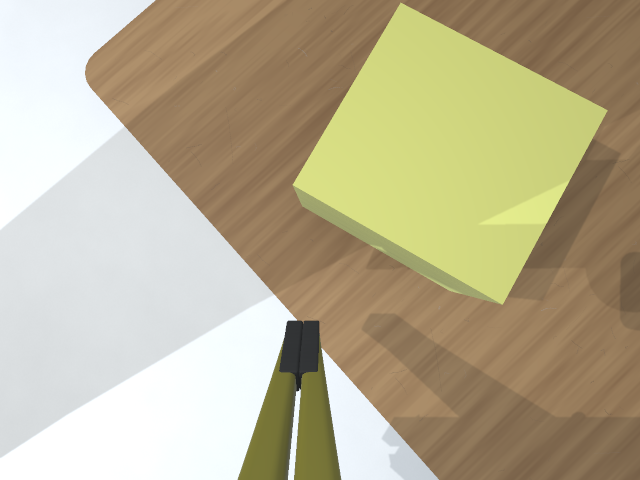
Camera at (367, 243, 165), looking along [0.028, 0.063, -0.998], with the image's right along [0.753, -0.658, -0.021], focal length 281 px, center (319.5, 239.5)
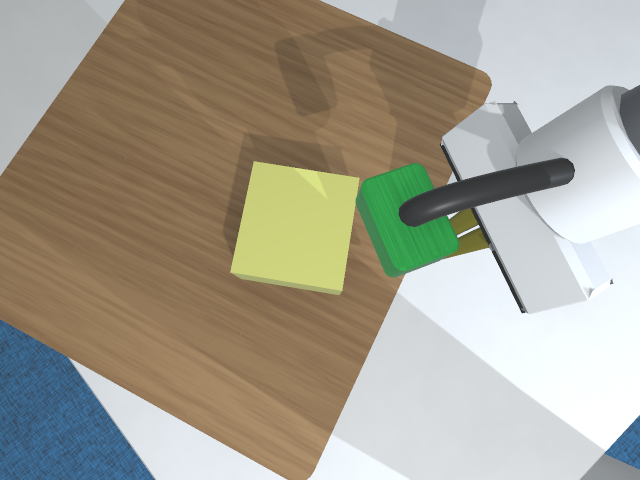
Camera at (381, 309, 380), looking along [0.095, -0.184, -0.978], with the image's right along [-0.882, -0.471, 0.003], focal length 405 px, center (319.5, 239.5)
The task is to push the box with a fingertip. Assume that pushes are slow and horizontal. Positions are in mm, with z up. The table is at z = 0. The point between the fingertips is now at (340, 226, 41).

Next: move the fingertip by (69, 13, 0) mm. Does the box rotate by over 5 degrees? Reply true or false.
false

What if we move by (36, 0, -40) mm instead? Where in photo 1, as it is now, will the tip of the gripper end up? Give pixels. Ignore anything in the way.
(355, 271)

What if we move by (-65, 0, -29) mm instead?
(215, 397)

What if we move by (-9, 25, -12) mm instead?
(257, 296)

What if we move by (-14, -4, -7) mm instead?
(286, 353)

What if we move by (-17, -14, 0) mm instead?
(295, 380)

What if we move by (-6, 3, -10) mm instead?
(291, 327)

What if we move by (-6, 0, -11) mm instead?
(295, 332)
